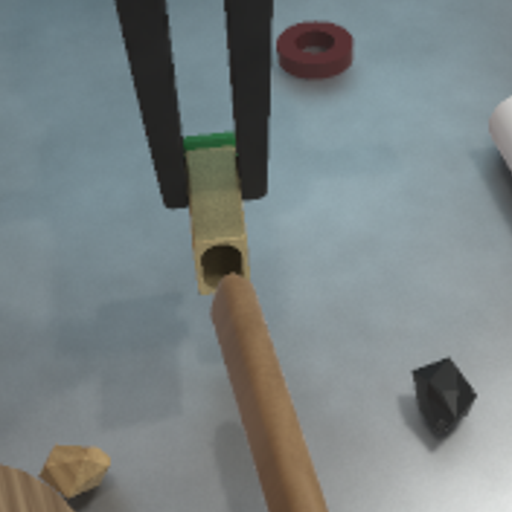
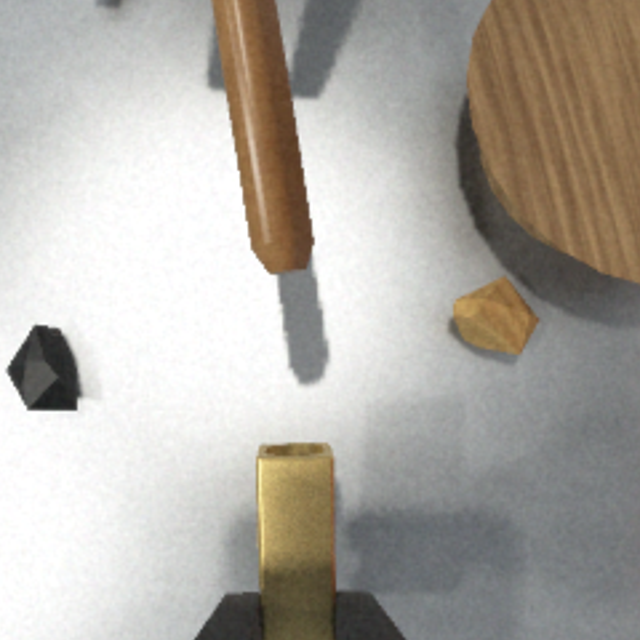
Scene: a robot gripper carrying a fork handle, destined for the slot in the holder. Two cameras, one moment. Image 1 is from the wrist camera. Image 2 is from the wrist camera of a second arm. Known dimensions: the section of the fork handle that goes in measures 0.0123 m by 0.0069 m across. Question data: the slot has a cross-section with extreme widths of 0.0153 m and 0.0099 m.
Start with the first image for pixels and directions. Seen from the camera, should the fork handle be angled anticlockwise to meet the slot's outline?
Yes

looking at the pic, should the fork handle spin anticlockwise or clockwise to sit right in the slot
anticlockwise

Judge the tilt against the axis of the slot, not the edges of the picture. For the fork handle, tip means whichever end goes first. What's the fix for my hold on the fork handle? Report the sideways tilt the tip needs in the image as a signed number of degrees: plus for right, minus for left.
7.8°

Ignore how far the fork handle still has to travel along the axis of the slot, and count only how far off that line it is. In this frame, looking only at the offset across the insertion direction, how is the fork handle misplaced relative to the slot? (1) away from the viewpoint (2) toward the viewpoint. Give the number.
2
